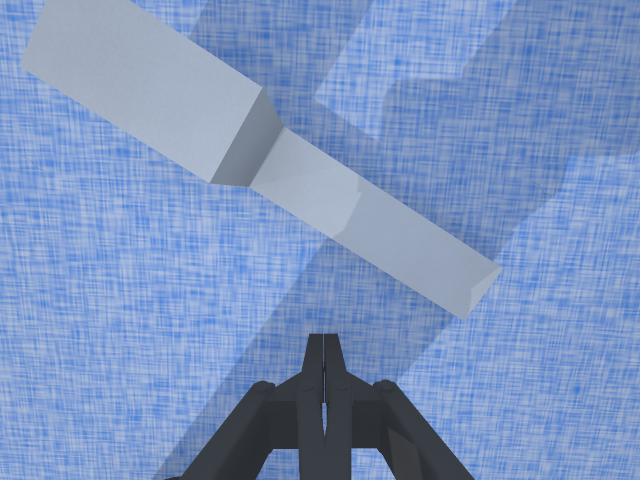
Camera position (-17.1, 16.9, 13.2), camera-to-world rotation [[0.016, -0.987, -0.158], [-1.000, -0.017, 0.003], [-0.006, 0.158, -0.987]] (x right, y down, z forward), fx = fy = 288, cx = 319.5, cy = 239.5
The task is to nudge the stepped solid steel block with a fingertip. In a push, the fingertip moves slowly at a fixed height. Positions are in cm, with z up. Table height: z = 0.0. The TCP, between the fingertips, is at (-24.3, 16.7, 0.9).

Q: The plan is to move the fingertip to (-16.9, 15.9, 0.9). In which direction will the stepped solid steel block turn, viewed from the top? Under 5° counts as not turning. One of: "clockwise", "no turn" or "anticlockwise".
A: anticlockwise

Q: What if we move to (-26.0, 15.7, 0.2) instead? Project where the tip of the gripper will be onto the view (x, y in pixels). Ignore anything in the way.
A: (343, 377)
